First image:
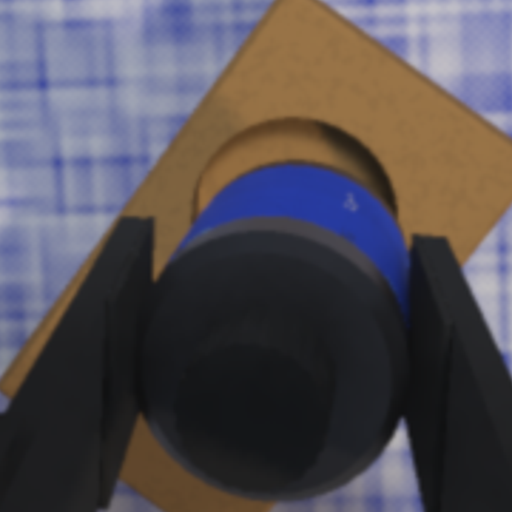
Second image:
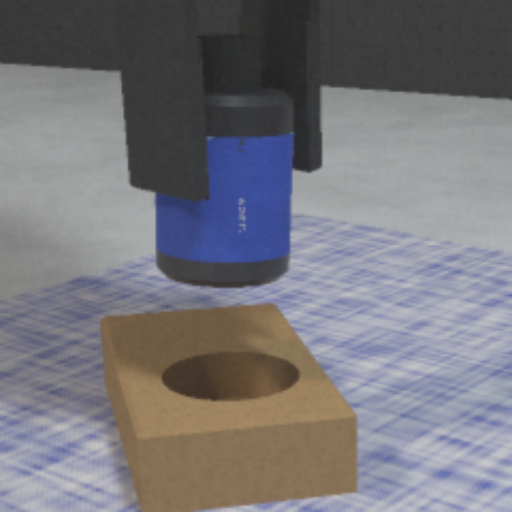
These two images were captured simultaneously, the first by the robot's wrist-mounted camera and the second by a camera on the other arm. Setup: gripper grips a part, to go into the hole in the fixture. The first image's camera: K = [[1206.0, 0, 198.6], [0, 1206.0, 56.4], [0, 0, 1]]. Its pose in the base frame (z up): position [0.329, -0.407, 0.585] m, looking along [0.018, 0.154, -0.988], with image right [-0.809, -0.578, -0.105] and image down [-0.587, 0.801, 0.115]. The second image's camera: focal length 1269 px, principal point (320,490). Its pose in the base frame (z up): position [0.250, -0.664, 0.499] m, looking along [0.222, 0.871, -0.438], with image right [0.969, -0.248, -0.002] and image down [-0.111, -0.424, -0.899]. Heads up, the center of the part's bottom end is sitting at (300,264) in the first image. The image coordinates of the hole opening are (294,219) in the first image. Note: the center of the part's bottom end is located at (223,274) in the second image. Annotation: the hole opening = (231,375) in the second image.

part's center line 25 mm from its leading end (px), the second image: (223,170)
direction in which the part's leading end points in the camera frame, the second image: [-0.04, 0.92, 0.38]
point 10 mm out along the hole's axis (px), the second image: (229,338)
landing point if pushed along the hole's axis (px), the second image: (226,377)
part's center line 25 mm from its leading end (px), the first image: (281,320)
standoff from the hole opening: 27.1 mm
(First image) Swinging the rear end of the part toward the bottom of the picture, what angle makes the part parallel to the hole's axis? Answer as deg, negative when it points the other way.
0
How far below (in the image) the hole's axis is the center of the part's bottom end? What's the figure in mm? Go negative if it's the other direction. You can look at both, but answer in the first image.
-0.1
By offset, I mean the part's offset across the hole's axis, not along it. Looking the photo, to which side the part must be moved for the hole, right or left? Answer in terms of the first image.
Left
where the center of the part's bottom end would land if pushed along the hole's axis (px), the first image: (303,219)
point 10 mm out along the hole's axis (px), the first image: (292,234)
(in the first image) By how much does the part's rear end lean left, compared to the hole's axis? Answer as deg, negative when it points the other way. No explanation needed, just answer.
4
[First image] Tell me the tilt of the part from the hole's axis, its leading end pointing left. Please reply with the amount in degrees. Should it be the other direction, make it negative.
-4
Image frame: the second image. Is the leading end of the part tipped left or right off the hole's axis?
left
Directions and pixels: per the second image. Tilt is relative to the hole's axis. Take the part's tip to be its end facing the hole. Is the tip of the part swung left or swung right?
It's swung left.
